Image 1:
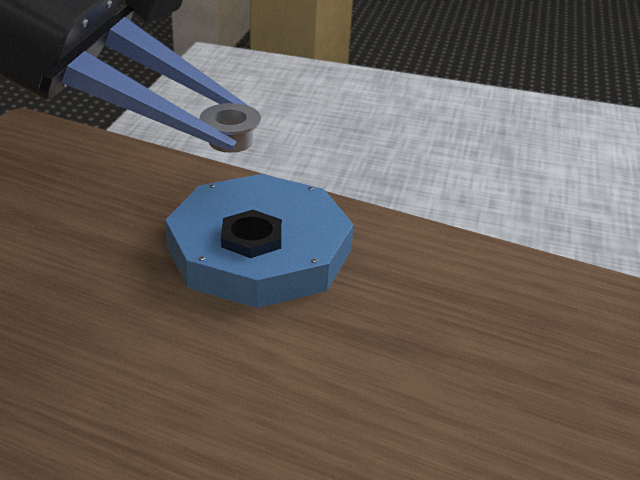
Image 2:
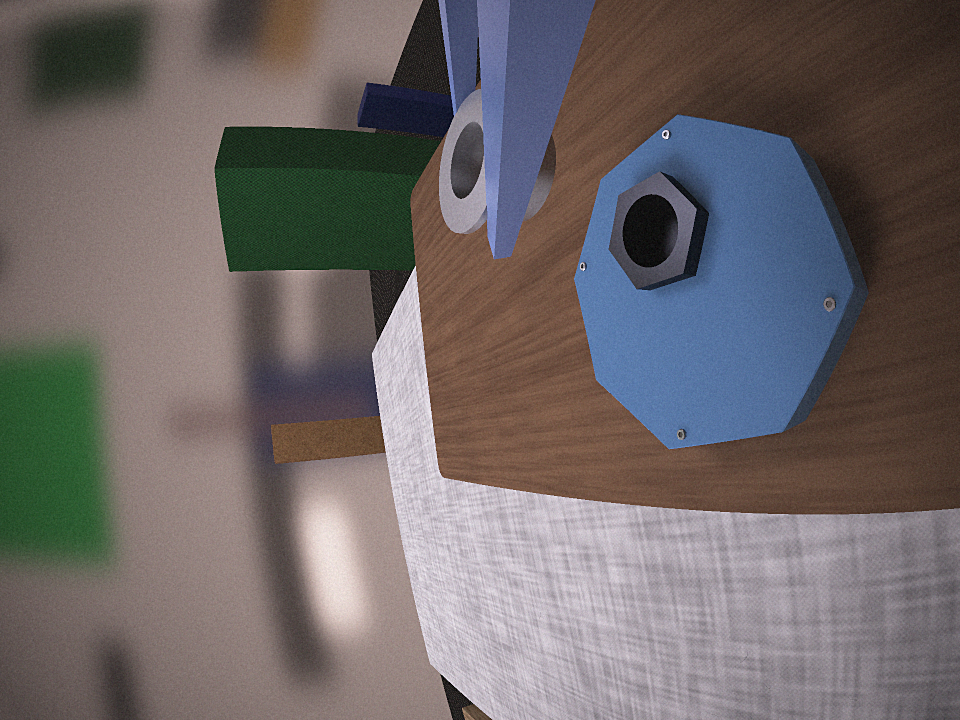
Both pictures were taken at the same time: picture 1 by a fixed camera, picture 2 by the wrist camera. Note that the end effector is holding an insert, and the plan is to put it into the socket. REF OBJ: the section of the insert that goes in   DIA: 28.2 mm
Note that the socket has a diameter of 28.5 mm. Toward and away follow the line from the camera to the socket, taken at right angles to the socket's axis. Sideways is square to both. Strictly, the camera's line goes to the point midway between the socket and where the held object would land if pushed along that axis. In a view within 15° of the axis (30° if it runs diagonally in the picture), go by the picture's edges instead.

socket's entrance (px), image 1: [251, 228]
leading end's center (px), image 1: [230, 141]
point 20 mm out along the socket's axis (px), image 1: [251, 203]
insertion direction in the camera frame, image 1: [-0.05, 0.82, 0.58]
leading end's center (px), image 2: [525, 171]
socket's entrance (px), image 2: [648, 230]
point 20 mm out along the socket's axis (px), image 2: [611, 222]
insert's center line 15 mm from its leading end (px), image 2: [474, 161]
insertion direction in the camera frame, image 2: [0.89, -0.05, 0.44]
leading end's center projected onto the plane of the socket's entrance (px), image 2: [674, 209]
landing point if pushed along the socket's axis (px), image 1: [232, 224]
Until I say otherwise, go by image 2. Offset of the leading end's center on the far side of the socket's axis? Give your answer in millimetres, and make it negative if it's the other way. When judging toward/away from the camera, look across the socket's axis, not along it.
-9.9
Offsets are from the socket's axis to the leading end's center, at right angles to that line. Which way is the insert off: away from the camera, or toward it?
toward
